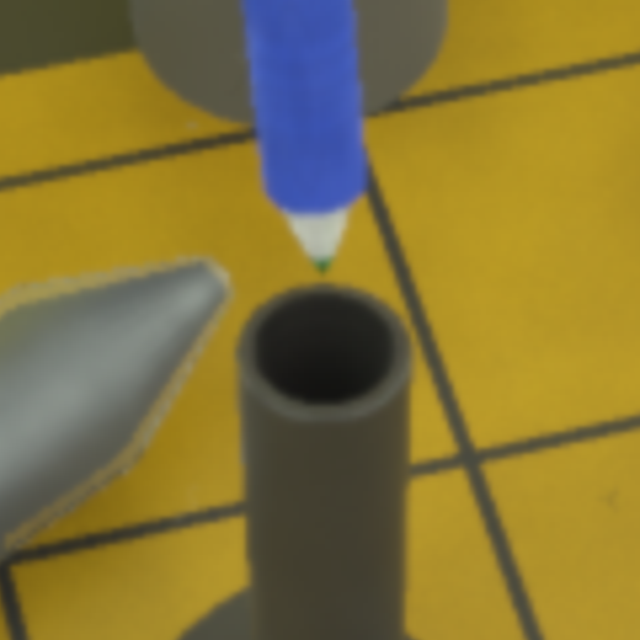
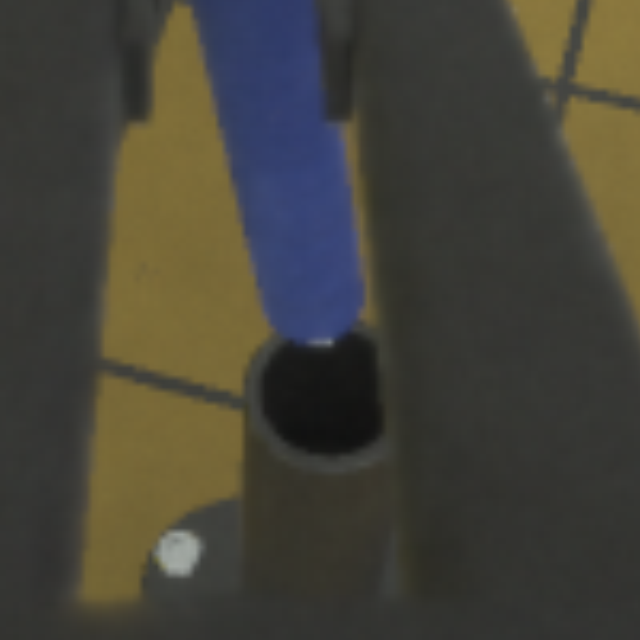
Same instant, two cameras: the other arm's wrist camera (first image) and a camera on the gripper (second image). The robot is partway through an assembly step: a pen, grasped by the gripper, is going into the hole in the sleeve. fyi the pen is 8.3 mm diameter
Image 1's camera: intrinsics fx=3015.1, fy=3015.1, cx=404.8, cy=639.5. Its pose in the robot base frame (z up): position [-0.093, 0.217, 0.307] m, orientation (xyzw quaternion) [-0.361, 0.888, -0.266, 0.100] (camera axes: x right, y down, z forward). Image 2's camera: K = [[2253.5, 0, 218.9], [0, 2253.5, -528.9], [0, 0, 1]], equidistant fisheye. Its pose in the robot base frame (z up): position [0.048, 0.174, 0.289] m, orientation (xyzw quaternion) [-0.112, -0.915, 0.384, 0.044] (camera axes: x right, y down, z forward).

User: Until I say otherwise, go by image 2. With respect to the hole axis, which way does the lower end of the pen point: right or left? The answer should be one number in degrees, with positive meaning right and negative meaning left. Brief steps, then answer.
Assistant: Lower end at (322, 345)
50 mm back along its center line: (265, 46)
If it were straight, that would be at (347, 40)
The difference has a component of 80.6 px left
At about 15.48 px/mm, that's 80.6 / 15.48 = 5.2 mm
Its top leans asin(5.2 / 50) = 6° that way, so its lower end points right
Final answer: +6

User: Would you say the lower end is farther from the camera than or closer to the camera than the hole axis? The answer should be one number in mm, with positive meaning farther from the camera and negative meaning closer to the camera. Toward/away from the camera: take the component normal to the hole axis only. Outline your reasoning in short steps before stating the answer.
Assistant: Image 2: lower end at (322, 345), hole at (330, 391)
Image 1: lower end at (323, 270), hole at (324, 348)
Let g be the gap along the axis, d the offset away from image 2's camera, and s the offset to the right in image 2
s ≈ -1.0 mm
In image 2 it looks 3.8 mm out along the axis: 0.38 g + 0.93 d + 0.01 s = 3.8
In image 1 it looks 6.5 mm out along the axis: 0.62 g + 0.33 d - 0.71 s = 6.5
Solving: g = 9.1 mm, d = 0.4 mm
Final answer: +0.4

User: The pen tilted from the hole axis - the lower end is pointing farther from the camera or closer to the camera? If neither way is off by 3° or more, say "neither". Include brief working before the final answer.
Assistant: If it were straight, the pen would be seen about 23° from end-on
It's seen about 23° from end-on
Its top leans 23 - 23 = 0°
Final answer: neither
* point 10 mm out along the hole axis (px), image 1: (323, 273)
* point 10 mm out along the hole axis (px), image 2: (334, 346)
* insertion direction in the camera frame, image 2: [0.01, 0.71, 0.70]
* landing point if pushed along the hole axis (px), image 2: (318, 385)
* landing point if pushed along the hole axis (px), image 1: (324, 338)

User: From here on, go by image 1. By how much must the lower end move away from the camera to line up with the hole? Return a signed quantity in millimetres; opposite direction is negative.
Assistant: -1.1
